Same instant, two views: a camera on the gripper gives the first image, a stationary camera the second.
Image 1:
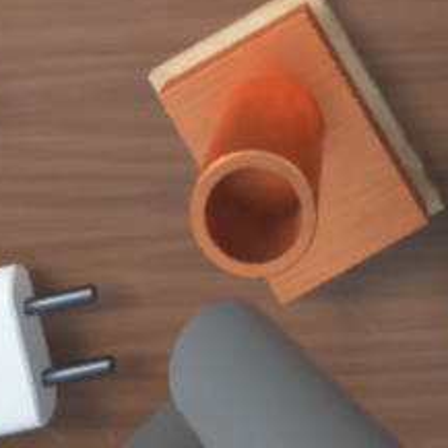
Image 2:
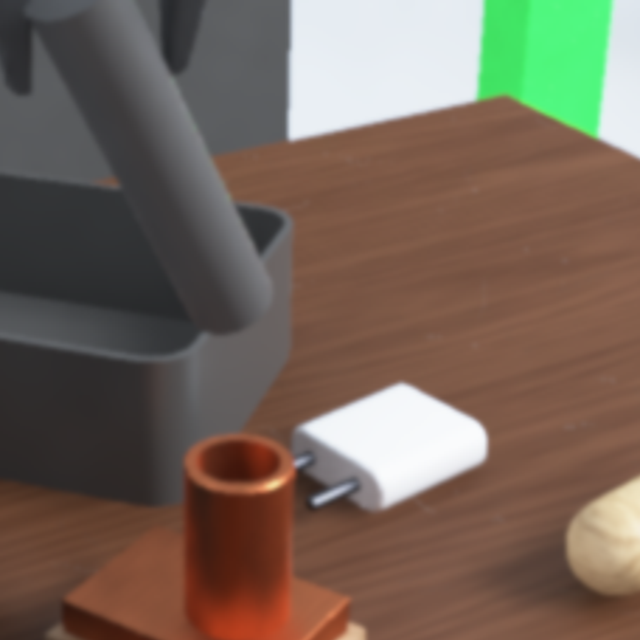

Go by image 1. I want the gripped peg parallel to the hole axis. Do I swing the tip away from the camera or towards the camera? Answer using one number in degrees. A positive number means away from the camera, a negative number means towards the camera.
-16
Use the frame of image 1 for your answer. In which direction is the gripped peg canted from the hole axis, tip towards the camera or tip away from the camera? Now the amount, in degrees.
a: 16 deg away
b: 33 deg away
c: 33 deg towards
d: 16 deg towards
a
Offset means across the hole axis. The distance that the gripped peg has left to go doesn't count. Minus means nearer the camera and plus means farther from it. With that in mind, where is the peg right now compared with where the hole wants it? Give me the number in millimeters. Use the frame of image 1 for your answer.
+5.8 mm
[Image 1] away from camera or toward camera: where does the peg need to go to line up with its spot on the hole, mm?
toward camera, 5.8 mm
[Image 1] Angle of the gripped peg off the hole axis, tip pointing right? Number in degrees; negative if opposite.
-24
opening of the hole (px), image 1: [253, 215]
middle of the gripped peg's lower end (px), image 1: [226, 362]
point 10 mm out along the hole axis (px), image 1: [248, 240]
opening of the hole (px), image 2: [238, 461]
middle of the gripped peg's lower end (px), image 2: [231, 301]
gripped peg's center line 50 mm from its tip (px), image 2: [154, 151]
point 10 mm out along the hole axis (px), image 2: [239, 425]
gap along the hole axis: 40.2 mm
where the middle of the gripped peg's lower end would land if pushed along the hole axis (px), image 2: [230, 449]
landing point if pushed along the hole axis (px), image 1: [250, 242]
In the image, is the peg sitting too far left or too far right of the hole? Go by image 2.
Left
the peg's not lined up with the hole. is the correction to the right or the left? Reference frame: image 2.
to the right
